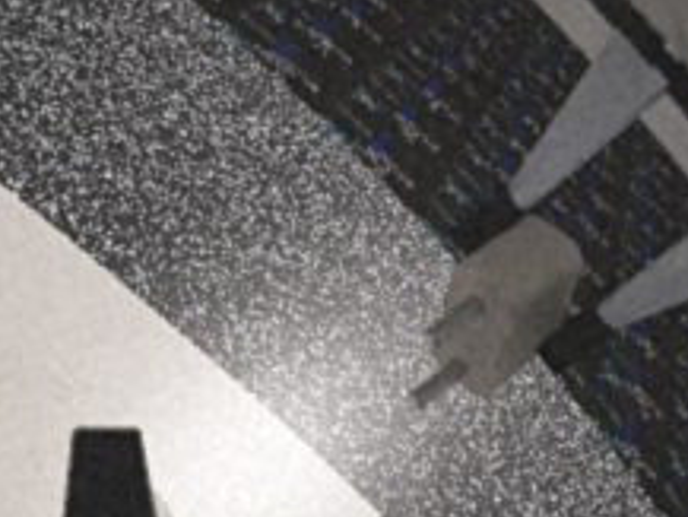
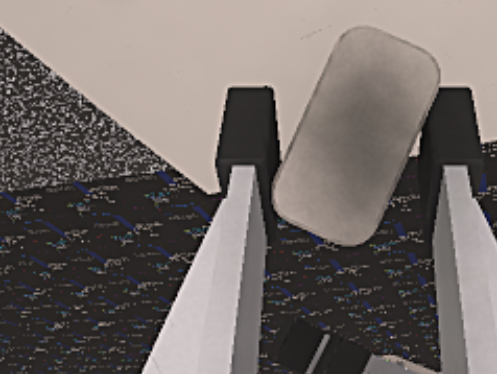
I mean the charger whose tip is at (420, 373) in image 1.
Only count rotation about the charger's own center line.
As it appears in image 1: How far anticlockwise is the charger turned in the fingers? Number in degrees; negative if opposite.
24
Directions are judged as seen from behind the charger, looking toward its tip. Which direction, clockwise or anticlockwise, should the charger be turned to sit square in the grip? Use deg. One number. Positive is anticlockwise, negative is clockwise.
24
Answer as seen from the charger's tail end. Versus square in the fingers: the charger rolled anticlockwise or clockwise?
clockwise
